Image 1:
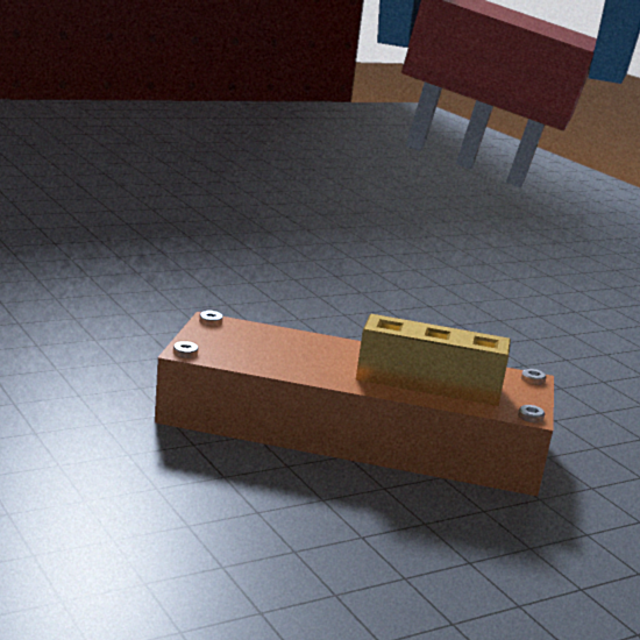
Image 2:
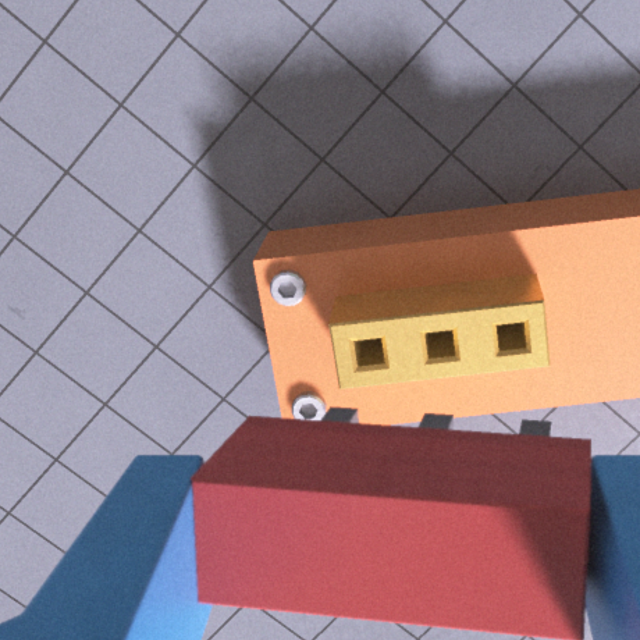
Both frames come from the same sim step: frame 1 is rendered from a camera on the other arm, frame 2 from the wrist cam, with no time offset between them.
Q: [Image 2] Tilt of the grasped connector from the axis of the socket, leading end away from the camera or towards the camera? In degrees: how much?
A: Away, 6°
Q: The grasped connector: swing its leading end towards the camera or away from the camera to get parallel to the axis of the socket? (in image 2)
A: Towards
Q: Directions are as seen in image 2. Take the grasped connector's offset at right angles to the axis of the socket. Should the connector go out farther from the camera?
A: Yes
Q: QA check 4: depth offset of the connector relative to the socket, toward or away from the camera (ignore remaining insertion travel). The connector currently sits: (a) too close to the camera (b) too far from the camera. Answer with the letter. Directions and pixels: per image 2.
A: a
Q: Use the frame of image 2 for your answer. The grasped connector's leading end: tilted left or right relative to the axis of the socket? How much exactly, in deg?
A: Right, 9°
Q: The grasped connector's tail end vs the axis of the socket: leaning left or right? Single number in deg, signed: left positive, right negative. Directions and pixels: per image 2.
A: 9
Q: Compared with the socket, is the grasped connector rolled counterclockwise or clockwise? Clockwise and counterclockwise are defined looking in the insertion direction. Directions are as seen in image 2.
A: Clockwise
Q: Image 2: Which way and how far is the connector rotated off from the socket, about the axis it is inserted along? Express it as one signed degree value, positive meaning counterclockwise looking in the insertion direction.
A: -7°
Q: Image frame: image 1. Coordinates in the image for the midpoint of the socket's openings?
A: (437, 333)
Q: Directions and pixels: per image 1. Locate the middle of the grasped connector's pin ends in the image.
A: (464, 164)
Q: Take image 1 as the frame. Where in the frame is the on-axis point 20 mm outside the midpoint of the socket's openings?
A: (451, 256)
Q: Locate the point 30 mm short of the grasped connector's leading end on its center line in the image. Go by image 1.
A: (508, 31)
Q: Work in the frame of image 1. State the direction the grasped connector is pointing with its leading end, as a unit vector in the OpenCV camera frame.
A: [-0.24, 0.79, 0.57]
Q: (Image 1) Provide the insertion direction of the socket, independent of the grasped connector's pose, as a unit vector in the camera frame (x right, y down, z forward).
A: [-0.12, 0.88, 0.46]
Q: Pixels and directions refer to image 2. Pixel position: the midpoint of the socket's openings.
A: (440, 346)
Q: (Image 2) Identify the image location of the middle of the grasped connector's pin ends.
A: (439, 427)
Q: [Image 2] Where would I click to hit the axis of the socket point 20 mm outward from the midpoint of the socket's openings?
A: (441, 398)
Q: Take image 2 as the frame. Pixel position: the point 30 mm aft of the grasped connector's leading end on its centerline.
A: (390, 543)
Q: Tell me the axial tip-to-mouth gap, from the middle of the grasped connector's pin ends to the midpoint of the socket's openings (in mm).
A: 43.6 mm
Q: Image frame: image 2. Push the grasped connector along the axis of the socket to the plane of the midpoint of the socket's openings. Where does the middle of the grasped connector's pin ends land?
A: (437, 303)
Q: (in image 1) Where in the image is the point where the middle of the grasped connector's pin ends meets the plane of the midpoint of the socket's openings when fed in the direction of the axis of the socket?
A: (433, 344)
